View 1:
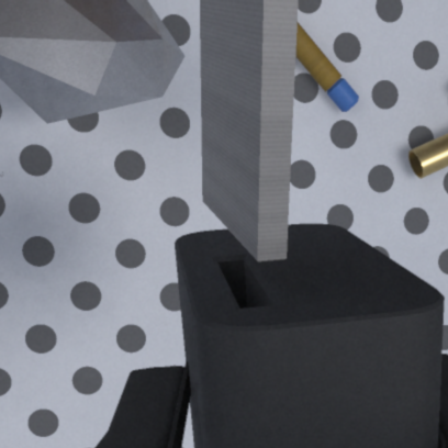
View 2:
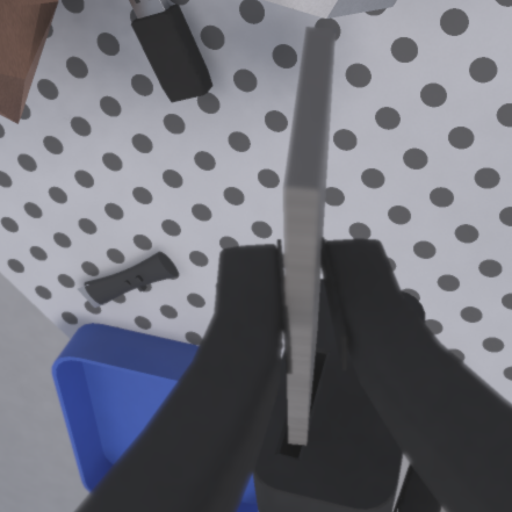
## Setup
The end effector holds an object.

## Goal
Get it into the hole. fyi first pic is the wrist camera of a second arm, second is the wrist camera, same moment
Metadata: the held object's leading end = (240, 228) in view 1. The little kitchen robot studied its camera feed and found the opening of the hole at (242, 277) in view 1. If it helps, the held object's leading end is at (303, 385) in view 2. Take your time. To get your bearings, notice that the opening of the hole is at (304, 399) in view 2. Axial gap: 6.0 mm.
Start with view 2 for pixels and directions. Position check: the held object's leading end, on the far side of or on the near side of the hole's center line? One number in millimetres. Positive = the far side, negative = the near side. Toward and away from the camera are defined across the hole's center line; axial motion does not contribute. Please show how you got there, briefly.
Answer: View 2: tip at (303, 385), hole at (304, 399)
View 1: tip at (240, 228), hole at (242, 277)
Let g be the gap along the axis, d the offset away from view 2's camera, and s the offset to the right in view 2
s ≈ -0.1 mm
In view 2 it looks 2.6 mm out along the axis: 0.47 g + 0.88 d = 2.6
In view 1 it looks 5.7 mm out along the axis: 0.96 g + 0.24 d + 0.1 s = 5.7
Solving: g = 6.0 mm, d = -0.3 mm
So: -0.3
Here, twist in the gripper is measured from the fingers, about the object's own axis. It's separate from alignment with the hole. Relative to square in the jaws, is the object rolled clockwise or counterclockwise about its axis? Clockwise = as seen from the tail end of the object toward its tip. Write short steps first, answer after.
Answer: Across its tip, its midline runs from (295, 384) to (312, 386)
Square in the fingers, that would run from (294, 385) to (312, 384)
So it's rolled about 10° clockwise
So: Clockwise
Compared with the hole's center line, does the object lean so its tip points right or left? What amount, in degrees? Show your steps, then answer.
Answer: Tip at (303, 385)
50 mm back along its center line: (307, 240)
If it were straight, that would be at (300, 198)
The difference has a component of 6.6 px right
At about 7.65 px/mm, that's 6.6 / 7.65 = 0.9 mm
Its tail end leans asin(0.9 / 50) = 1° that way, so its tip points left
So: Left, 1°
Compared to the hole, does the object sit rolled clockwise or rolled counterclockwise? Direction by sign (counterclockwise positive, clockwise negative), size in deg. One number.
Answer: +9
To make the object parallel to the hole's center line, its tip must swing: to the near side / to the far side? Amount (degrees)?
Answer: Near side, 8°
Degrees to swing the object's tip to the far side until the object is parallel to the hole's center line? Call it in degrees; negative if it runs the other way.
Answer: -8
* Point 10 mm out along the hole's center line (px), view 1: (237, 193)
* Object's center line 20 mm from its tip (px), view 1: (242, 41)
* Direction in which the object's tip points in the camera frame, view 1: [-0.06, 0.89, 0.45]
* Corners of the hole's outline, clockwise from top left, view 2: (309, 348), (326, 352), (298, 456), (279, 452)
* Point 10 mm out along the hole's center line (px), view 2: (303, 373)
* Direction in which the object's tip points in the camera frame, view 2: [-0.04, 0.58, 0.82]
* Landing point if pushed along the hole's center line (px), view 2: (303, 400)
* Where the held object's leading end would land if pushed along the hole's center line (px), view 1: (243, 278)
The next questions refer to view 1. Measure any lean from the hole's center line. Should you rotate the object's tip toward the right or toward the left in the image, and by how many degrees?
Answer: Toward the right, 4°
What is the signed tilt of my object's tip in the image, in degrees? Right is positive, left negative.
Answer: -4°
